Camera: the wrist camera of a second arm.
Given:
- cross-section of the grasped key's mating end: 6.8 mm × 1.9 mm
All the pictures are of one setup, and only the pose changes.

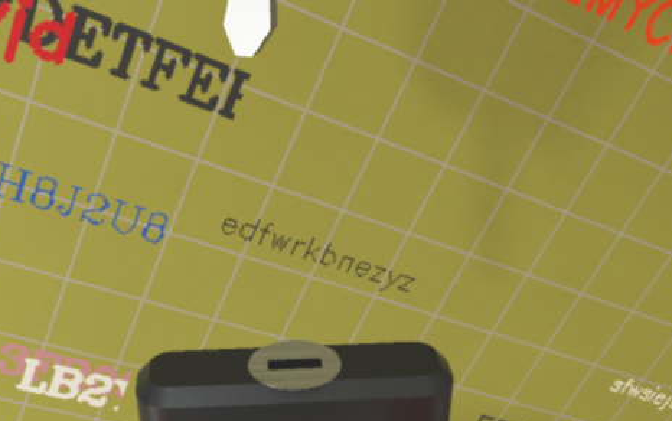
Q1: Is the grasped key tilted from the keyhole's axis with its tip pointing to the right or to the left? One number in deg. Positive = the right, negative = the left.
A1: +1
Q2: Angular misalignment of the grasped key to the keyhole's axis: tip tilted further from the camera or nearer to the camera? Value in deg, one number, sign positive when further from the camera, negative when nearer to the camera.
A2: -2
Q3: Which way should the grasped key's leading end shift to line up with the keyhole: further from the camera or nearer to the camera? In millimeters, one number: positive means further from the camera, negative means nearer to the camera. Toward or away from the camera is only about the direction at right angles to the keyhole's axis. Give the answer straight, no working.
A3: +0.2
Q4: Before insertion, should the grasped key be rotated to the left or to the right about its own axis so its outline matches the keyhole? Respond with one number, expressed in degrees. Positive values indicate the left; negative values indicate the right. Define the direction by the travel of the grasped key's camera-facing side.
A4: -30
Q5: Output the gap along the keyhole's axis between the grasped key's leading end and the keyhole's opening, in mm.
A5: 41.1

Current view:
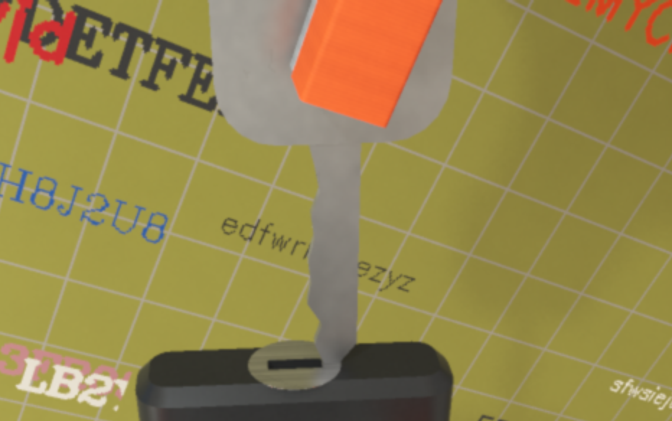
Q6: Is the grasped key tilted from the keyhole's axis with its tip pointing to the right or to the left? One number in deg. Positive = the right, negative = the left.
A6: 0
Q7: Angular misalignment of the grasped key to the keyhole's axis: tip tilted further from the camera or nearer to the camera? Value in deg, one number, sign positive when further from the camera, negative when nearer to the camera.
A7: -3
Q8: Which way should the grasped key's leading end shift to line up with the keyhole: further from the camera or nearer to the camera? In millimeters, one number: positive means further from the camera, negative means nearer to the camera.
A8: -0.8
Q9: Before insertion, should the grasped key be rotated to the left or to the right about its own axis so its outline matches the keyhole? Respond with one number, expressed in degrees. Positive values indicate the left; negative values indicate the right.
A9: 0
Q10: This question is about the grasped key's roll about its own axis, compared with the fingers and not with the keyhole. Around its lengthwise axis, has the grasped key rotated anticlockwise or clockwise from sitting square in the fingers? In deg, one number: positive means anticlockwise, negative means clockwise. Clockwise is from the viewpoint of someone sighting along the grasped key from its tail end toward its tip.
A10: -4
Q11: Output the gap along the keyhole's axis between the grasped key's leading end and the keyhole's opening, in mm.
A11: 0.2

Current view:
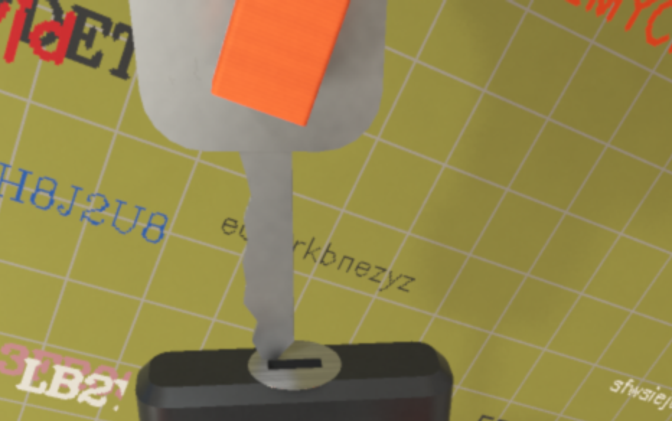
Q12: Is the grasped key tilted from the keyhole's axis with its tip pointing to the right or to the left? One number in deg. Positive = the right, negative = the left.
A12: 0
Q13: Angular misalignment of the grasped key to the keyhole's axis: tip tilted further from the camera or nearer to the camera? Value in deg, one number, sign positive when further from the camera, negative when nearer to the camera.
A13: +3
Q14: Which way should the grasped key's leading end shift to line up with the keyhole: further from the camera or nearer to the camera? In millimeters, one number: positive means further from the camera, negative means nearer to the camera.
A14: -2.1
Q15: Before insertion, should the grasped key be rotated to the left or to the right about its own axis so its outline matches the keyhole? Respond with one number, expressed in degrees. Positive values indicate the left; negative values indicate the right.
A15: -5
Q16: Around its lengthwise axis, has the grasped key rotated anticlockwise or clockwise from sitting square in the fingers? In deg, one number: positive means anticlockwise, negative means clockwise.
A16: -5
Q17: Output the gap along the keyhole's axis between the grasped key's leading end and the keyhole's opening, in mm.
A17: 0.2

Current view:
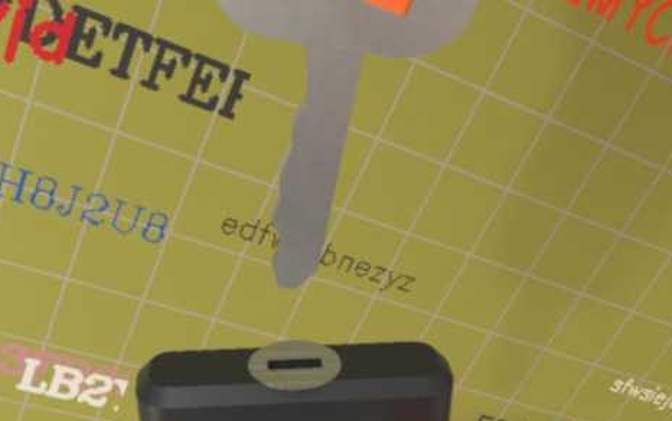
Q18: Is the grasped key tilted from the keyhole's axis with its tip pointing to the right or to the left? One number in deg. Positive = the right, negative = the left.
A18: -10
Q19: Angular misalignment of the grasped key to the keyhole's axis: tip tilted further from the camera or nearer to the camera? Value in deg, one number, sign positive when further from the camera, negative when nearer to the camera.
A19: +6
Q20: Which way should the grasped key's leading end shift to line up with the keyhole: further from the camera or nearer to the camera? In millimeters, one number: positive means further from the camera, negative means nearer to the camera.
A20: +3.6
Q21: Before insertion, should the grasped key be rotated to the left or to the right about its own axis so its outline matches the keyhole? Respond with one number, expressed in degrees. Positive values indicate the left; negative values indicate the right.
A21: 0
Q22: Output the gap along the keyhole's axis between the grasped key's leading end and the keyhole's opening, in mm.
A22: 14.1

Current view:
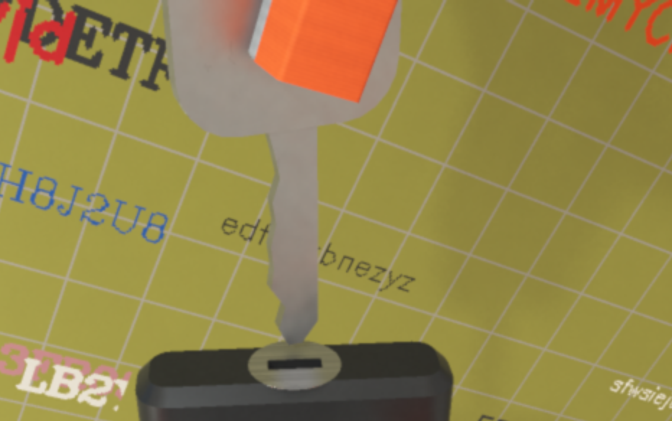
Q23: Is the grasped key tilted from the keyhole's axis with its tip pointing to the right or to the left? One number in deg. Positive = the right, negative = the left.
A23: 0
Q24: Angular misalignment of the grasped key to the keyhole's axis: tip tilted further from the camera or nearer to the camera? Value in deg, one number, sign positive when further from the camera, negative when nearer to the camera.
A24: 0
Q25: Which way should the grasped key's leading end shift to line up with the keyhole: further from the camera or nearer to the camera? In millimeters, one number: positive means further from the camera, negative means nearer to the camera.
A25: -3.8
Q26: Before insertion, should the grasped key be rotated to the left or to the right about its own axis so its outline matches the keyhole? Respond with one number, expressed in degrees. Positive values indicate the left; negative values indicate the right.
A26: +17
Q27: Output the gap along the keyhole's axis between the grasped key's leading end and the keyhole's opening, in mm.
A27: 1.5

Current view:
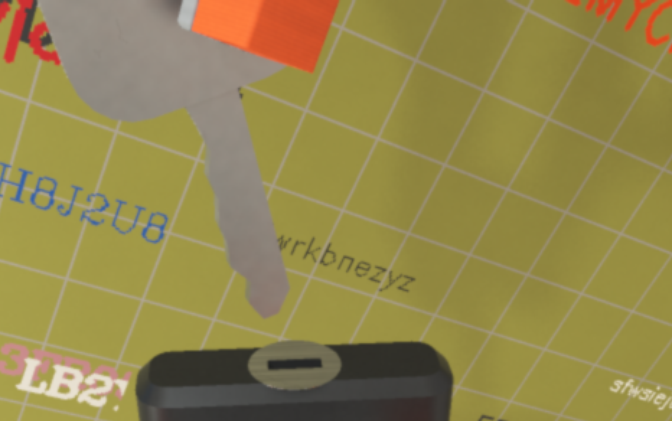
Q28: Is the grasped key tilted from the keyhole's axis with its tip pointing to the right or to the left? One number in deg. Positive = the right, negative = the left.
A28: +12
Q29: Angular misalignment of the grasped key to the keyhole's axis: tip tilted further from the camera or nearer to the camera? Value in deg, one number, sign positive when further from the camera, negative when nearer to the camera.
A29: +6
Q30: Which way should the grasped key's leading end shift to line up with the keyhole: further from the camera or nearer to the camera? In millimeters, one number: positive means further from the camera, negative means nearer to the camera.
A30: +0.4
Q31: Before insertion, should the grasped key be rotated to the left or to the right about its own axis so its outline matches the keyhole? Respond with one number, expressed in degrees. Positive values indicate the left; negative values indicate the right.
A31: +16
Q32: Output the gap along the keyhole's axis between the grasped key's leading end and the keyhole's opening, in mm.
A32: 8.3

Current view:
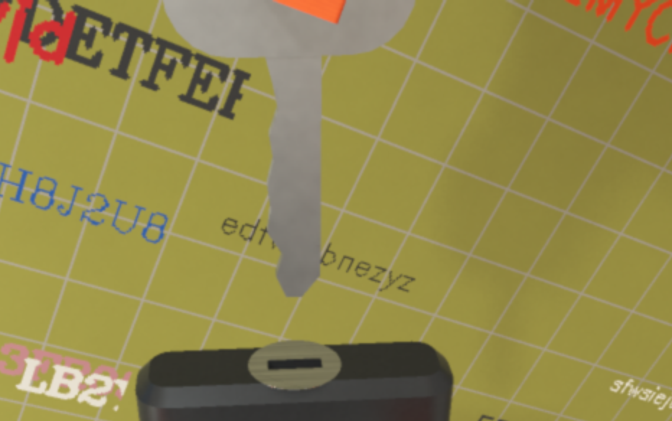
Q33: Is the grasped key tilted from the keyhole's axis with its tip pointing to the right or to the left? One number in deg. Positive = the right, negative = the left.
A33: 0
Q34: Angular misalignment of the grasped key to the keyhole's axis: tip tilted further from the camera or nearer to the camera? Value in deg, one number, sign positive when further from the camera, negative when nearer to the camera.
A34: 0
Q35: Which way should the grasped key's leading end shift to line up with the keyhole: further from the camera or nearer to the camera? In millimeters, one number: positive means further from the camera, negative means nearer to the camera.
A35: 0.0
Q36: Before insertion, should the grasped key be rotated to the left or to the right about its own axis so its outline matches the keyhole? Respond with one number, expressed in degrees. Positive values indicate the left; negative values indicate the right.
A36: 0
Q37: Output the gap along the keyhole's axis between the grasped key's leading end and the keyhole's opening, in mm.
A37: 10.9
